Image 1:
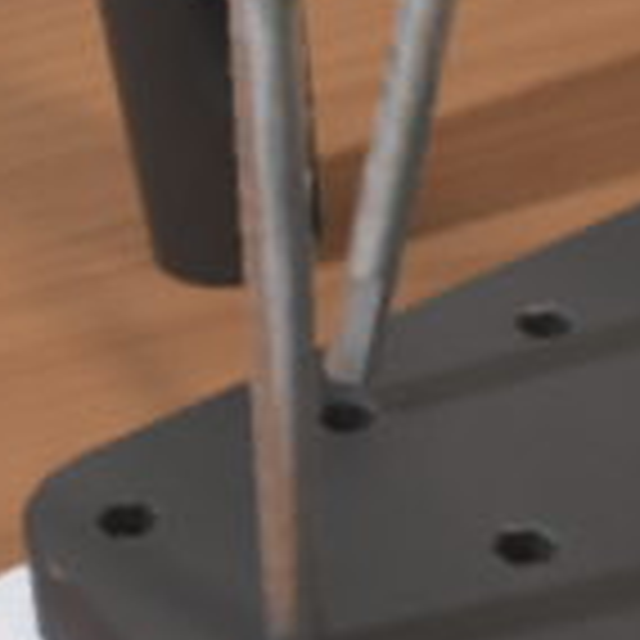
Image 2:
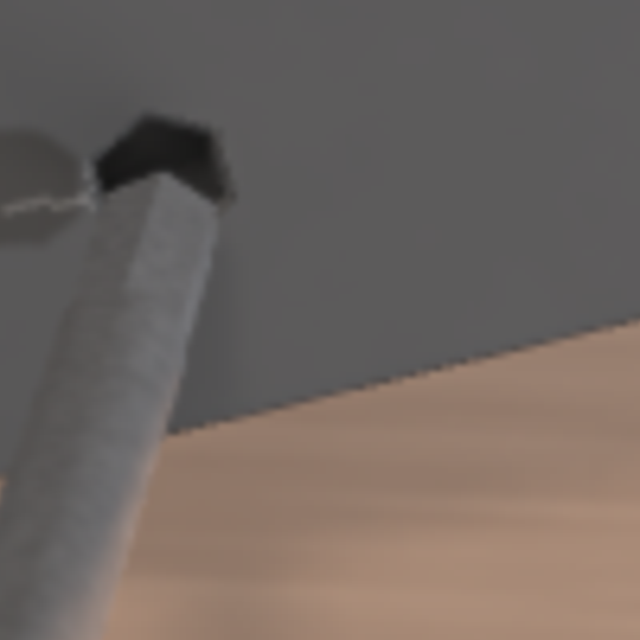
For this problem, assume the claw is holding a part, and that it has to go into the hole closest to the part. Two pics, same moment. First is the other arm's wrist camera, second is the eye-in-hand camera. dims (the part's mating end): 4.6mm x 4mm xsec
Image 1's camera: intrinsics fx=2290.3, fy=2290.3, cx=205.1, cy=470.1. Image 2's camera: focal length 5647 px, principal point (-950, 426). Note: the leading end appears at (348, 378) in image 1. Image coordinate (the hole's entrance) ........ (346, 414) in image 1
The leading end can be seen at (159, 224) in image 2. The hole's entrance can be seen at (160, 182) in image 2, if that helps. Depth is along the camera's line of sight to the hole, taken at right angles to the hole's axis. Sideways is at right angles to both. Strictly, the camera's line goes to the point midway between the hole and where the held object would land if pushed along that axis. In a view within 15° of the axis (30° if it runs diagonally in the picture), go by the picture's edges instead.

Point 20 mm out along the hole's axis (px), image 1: (340, 213)
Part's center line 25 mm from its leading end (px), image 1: (407, 99)
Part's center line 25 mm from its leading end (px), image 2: (55, 546)
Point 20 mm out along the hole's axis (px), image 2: (241, 390)
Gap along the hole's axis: 3 mm
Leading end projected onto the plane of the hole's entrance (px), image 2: (147, 191)
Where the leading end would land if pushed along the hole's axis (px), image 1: (349, 411)

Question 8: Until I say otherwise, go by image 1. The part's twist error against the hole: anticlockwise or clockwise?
The twist error is clockwise.

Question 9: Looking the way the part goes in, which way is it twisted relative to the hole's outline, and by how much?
Clockwise, 16°

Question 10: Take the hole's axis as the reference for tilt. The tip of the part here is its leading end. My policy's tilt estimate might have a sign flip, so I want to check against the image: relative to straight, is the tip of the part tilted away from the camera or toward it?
The tip is tilted toward the camera.

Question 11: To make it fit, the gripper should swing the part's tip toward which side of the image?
Right

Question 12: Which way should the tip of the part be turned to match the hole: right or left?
Right
